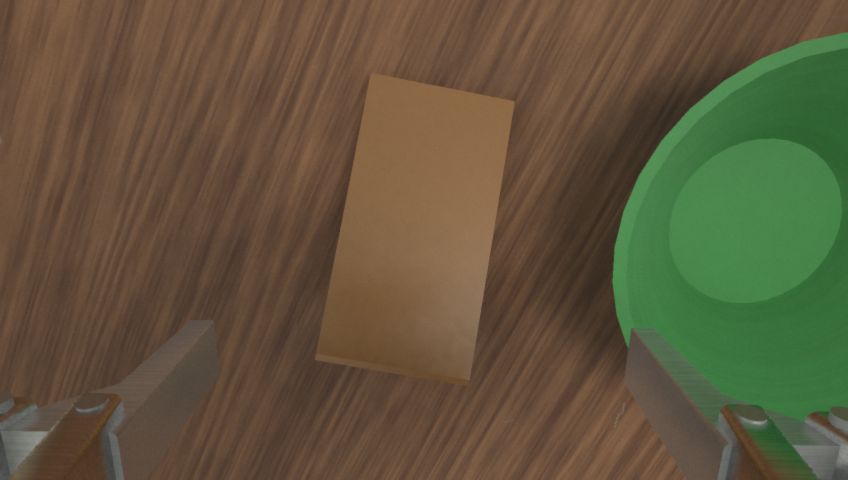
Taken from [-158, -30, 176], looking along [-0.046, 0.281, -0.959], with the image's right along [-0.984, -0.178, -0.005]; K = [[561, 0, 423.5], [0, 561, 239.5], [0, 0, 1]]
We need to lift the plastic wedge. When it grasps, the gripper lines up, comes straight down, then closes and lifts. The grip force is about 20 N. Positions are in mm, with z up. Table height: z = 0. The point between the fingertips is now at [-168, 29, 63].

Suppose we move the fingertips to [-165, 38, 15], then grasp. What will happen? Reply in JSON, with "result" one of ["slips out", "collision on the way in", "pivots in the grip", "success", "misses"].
{"result": "success"}

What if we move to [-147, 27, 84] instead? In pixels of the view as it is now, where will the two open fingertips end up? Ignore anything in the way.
[60, 375] and [559, 384]
